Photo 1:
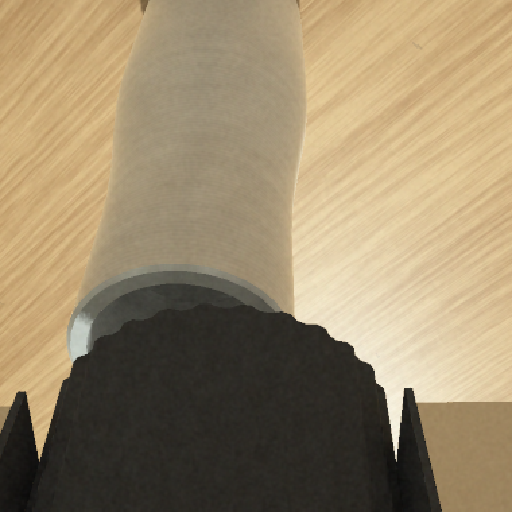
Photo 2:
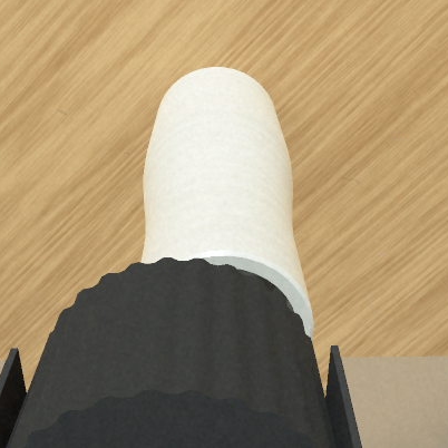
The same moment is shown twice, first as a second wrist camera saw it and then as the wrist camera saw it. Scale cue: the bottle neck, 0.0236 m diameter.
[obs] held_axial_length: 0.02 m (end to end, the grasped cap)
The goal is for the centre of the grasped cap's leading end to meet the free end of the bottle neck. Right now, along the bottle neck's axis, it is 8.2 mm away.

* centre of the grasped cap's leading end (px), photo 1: (224, 423)
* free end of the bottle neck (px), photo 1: (181, 353)
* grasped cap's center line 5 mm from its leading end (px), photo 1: (221, 470)
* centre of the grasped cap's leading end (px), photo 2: (180, 375)
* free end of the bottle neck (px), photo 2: (221, 333)
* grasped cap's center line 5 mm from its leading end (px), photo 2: (178, 407)
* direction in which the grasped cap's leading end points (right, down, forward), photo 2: [-0.03, -0.35, 0.94]
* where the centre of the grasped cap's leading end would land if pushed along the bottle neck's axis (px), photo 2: (183, 331)
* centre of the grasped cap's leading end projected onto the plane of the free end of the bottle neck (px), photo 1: (228, 356)
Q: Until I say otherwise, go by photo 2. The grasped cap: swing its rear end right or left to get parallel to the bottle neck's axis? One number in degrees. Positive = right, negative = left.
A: 0
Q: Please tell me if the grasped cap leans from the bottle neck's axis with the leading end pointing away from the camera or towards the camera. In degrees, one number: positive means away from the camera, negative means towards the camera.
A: 0
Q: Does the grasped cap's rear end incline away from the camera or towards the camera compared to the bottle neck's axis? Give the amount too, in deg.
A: 0 deg
